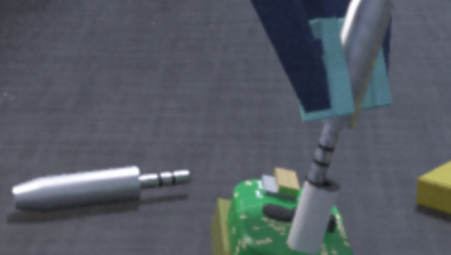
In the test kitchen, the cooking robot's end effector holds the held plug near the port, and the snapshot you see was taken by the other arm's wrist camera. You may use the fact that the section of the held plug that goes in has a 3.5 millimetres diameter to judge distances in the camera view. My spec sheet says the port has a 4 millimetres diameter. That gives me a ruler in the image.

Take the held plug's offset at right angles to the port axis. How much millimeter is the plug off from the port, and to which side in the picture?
1.6 mm to the left

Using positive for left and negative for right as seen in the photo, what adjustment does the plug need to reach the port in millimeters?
-1.6 mm
